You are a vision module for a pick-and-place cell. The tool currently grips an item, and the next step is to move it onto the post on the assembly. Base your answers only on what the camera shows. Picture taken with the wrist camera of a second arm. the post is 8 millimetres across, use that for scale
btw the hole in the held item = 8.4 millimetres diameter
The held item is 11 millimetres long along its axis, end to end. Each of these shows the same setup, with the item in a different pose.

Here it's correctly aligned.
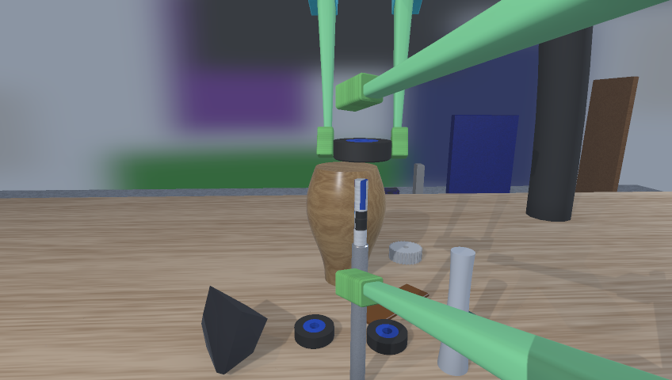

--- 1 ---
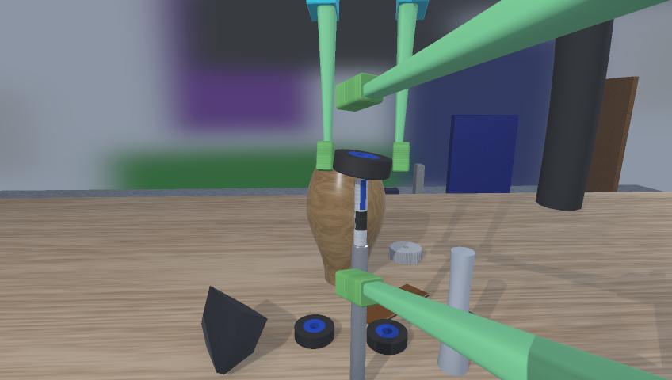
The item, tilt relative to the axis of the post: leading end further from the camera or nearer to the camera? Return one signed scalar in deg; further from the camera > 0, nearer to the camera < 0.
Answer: +1
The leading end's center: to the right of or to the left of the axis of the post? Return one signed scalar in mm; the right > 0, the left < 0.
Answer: -0.5
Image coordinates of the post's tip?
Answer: [361, 179]
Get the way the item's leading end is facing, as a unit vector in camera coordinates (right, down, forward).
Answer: [-0.16, 0.96, 0.25]

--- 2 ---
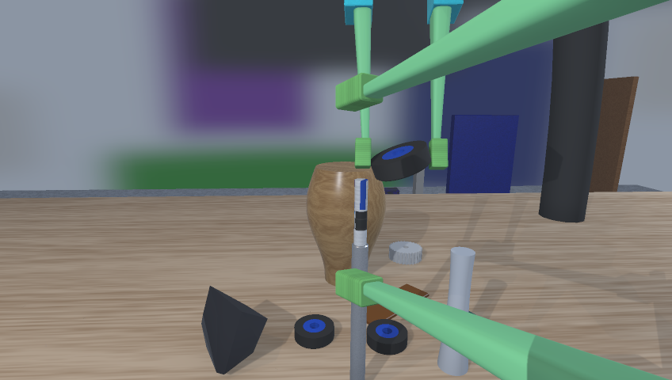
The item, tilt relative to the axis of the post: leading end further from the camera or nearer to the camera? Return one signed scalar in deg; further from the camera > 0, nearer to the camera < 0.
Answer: +8
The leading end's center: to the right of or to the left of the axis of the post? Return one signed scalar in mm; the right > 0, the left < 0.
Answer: +24.3
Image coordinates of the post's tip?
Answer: [361, 179]
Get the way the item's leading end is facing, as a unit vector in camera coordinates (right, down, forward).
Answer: [0.36, 0.88, 0.30]

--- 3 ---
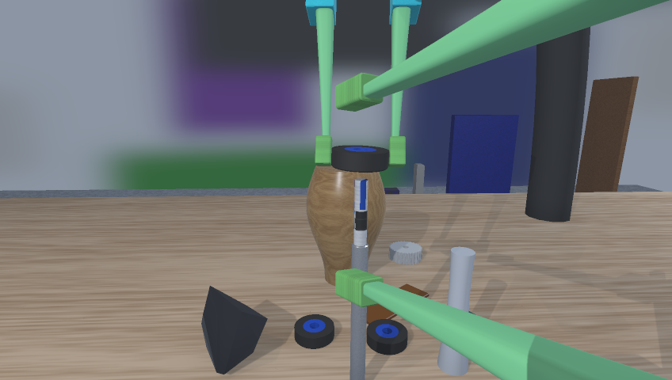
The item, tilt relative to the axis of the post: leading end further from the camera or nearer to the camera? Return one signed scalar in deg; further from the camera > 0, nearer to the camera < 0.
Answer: +1
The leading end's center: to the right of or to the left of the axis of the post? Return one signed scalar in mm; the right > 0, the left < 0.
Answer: -1.3
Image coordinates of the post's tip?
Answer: [361, 179]
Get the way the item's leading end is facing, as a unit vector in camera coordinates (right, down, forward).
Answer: [-0.04, 0.97, 0.26]

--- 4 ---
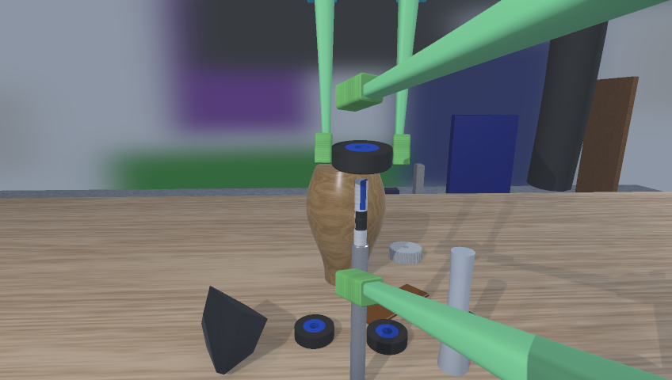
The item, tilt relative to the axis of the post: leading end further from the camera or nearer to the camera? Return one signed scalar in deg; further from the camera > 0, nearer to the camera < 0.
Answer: +8
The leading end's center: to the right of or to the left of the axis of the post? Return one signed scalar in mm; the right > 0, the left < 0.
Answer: -0.1
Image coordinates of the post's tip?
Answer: [361, 179]
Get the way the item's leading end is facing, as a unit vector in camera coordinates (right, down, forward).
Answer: [0.00, 0.93, 0.37]

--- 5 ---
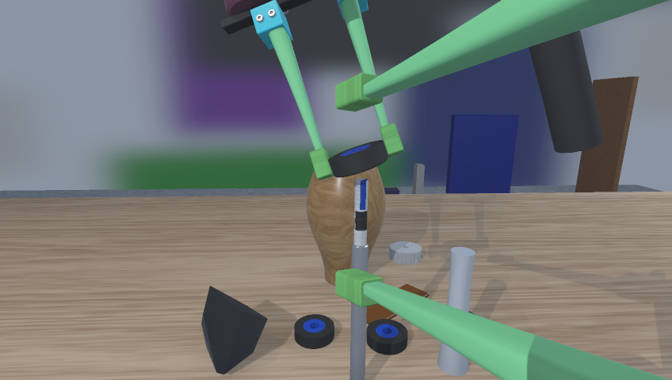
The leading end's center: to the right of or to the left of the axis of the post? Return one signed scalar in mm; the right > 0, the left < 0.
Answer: -0.3
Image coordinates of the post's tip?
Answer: [361, 179]
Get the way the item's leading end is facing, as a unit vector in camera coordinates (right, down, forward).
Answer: [0.34, 0.92, 0.21]
